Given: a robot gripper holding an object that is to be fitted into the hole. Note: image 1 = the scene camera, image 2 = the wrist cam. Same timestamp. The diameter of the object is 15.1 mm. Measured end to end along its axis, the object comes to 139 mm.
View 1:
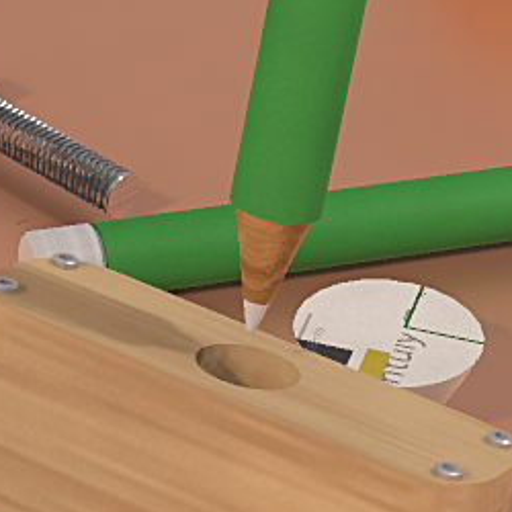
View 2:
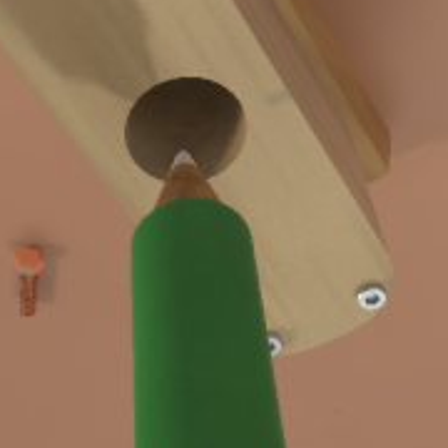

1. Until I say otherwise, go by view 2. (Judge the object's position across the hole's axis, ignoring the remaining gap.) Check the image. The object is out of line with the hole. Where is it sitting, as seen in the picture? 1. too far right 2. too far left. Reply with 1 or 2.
2
